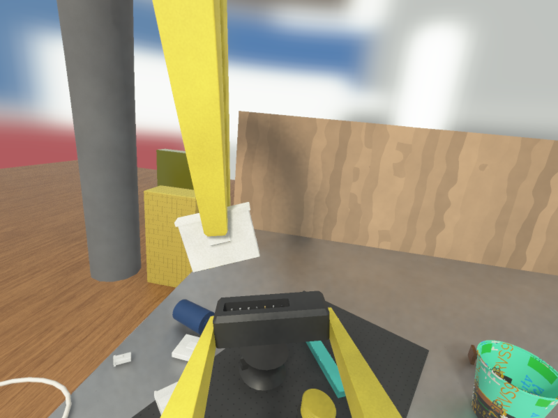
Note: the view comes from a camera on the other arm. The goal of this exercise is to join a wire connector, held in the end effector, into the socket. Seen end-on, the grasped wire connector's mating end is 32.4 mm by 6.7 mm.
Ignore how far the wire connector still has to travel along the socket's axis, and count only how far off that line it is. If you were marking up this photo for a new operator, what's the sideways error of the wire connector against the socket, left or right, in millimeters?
Left, 12.6 mm
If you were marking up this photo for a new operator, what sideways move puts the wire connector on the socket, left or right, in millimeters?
Right, 12.6 mm
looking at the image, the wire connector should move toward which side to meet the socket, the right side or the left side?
the right side
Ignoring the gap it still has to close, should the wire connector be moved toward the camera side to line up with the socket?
Yes
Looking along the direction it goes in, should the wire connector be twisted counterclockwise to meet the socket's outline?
No.
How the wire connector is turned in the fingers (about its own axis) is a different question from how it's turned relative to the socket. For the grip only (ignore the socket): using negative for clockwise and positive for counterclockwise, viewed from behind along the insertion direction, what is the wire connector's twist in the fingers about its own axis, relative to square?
3.5°
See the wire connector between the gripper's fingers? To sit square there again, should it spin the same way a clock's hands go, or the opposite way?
It should spin the same way as a clock's hands, by 3.5°.
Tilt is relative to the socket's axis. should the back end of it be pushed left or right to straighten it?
right
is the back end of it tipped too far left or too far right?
left
